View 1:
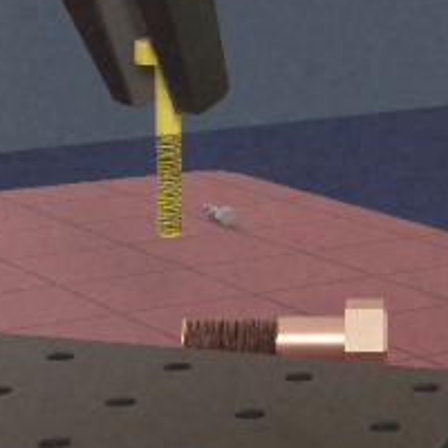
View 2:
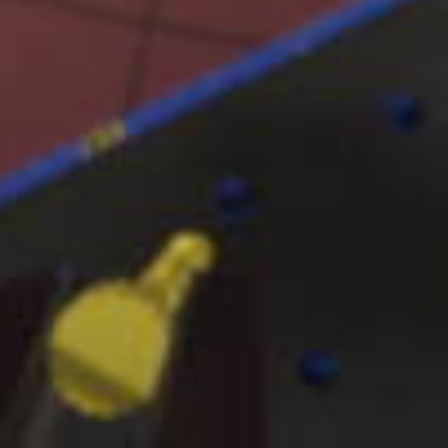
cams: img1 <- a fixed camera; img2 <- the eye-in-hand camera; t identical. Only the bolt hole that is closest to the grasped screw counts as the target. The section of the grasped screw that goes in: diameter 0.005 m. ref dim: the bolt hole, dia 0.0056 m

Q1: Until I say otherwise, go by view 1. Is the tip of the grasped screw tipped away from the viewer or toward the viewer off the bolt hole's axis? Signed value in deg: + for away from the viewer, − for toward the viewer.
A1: 0
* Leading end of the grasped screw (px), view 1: (170, 234)
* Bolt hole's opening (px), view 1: (177, 366)
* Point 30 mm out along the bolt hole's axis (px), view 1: (175, 220)
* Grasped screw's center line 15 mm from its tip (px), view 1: (168, 160)
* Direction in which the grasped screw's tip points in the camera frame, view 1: [0.00, 0.99, 0.13]
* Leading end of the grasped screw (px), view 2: (190, 253)
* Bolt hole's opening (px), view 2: (234, 200)
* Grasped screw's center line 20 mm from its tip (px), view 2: (153, 299)
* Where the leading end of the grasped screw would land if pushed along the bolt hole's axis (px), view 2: (229, 205)
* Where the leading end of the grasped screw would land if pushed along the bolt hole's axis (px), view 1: (172, 366)
